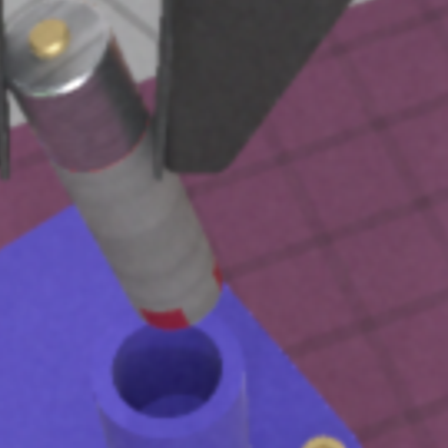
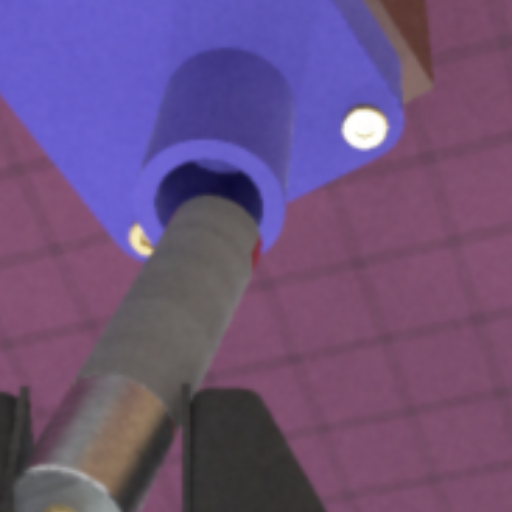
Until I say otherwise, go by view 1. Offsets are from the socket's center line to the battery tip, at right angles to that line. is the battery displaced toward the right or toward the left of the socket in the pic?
toward the right
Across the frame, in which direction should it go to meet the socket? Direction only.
left
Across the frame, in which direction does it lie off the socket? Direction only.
right
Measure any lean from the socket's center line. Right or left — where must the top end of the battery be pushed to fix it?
It must be pushed to the right.
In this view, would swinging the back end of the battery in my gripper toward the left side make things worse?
Yes
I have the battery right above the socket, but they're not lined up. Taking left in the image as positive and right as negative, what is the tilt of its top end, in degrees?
10.4°
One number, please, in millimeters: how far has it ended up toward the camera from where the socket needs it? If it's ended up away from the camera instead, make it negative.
-3.3 mm
